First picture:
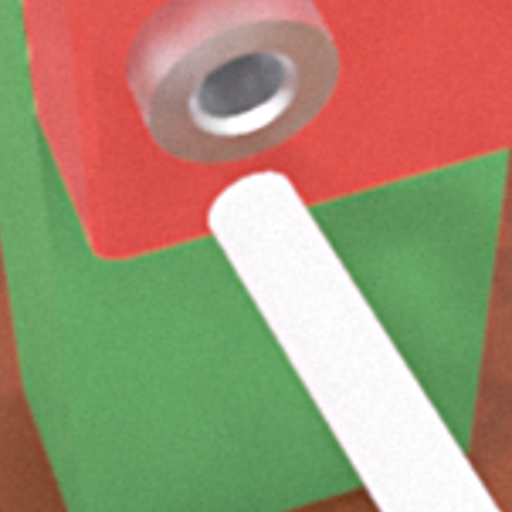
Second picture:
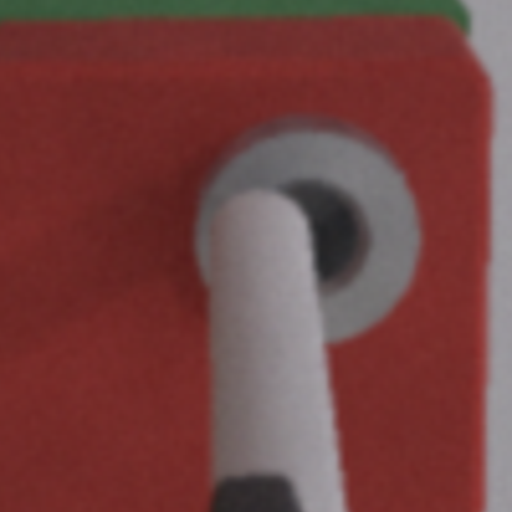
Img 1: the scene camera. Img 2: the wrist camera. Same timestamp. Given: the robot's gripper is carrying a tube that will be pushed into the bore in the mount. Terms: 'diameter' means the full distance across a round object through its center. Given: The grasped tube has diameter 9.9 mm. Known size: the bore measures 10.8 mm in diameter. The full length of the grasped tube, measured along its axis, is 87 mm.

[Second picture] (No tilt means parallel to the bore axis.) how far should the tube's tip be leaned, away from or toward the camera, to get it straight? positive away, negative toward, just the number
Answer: +5.6°
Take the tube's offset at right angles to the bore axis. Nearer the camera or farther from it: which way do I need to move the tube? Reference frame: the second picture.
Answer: Farther from it.
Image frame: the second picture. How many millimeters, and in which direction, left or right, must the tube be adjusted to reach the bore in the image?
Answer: 4.9 mm, right
